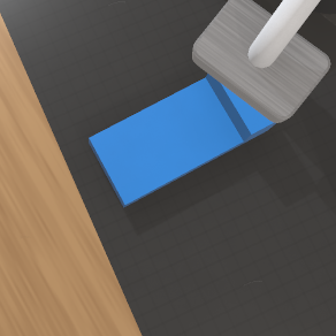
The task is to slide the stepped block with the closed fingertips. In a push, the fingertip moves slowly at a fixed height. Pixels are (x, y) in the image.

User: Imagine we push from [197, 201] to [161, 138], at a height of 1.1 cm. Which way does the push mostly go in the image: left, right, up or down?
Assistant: up

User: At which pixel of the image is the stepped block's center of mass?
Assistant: [193, 126]

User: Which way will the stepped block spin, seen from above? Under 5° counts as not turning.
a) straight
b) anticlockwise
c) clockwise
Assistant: c
